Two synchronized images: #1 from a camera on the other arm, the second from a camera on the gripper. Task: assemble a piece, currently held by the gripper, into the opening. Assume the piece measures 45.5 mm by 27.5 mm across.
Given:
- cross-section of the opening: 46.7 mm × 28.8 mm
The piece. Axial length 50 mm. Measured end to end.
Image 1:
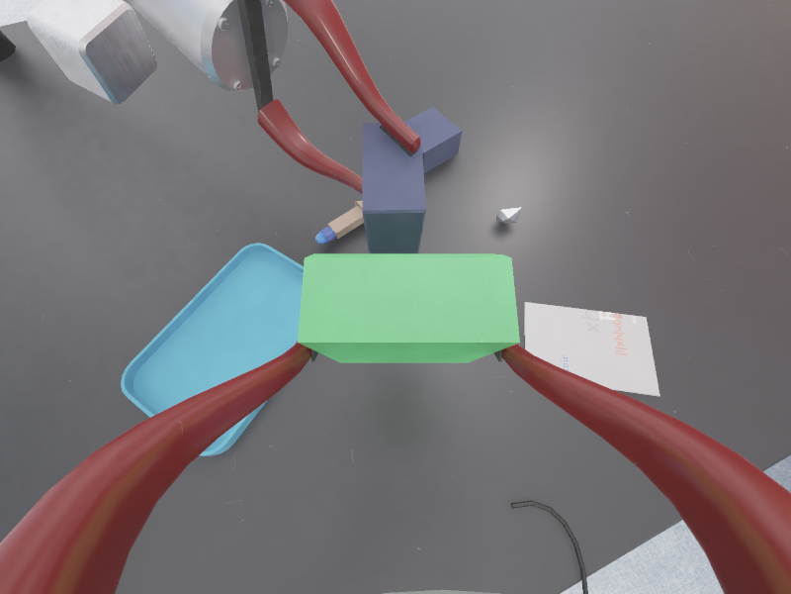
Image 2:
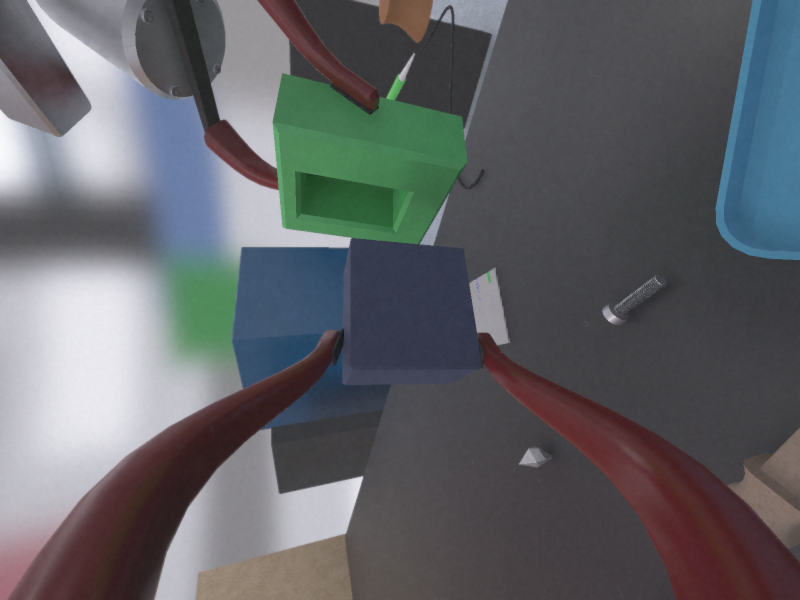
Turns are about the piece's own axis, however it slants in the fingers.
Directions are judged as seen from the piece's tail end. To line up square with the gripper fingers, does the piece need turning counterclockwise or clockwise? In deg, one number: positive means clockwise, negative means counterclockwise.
-14
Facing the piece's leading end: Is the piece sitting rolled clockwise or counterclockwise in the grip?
counterclockwise
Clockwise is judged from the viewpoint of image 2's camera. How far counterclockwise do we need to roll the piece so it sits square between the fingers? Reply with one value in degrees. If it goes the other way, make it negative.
14
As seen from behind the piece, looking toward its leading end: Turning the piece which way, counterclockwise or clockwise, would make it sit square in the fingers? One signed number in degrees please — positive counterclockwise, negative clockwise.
14
